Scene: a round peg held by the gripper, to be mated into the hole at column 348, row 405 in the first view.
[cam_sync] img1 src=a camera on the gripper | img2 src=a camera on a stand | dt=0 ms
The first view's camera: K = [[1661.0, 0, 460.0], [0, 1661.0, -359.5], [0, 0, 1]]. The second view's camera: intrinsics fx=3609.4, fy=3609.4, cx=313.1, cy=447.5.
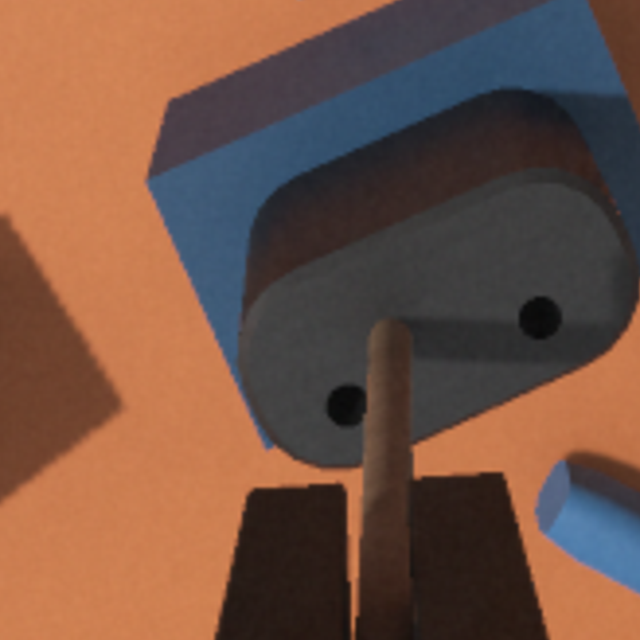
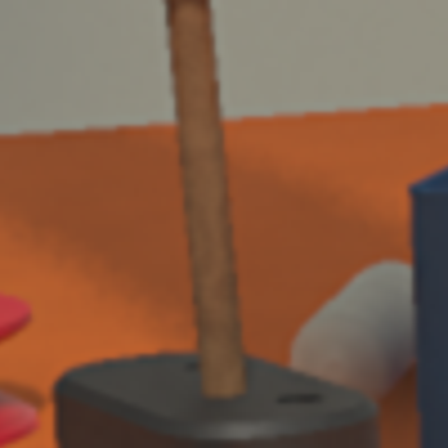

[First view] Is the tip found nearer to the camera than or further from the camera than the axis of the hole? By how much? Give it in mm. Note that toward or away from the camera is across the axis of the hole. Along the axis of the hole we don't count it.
Nearer, 7.0 mm

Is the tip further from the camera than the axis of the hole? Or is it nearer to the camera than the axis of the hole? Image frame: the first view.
Nearer

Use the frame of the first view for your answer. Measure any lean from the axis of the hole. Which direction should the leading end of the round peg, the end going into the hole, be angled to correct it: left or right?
left

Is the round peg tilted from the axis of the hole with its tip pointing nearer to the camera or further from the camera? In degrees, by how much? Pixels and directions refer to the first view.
Further, 3°

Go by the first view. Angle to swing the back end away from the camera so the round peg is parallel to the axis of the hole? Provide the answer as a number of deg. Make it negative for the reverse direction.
3
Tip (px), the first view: (390, 339)
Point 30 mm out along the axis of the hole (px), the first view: (354, 570)
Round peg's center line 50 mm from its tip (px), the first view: (385, 604)
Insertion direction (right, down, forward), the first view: [-0.09, -0.04, 1.00]
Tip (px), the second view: (224, 391)
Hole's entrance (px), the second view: (299, 399)
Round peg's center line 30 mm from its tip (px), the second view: (196, 97)
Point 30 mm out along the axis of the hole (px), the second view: (285, 99)
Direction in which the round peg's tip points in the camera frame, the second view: [0.09, 0.96, 0.25]
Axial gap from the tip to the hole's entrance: 0.3 mm
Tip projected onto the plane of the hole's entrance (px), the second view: (225, 394)
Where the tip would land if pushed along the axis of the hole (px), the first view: (390, 337)

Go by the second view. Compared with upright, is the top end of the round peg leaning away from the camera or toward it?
toward

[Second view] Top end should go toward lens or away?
away

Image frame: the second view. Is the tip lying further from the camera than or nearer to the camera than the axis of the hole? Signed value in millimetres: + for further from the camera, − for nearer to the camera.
4.4

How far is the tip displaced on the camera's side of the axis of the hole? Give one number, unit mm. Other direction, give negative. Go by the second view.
-4.4
